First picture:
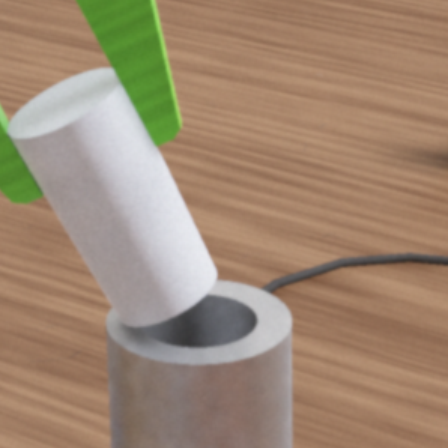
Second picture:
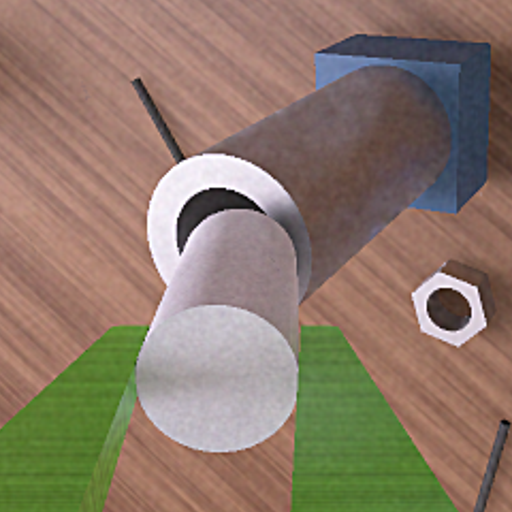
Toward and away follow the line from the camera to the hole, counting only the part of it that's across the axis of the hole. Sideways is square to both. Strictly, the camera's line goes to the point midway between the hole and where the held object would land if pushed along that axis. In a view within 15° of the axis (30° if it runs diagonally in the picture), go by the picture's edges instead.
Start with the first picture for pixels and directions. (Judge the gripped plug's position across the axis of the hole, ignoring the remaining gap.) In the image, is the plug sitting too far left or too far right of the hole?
Left
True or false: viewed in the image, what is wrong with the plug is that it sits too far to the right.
False
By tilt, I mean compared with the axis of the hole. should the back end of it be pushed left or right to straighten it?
right
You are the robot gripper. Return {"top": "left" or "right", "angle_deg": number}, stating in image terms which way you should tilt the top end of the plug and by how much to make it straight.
{"top": "right", "angle_deg": 24}
